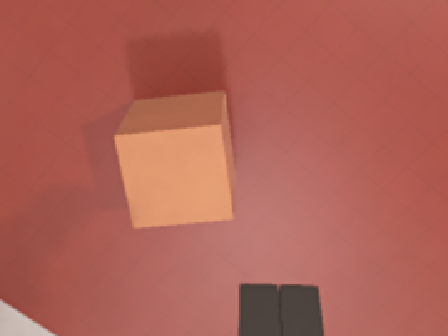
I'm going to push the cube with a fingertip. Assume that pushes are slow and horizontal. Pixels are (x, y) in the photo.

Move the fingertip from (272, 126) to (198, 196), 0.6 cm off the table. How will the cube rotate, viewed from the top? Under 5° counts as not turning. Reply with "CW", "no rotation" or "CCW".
CW
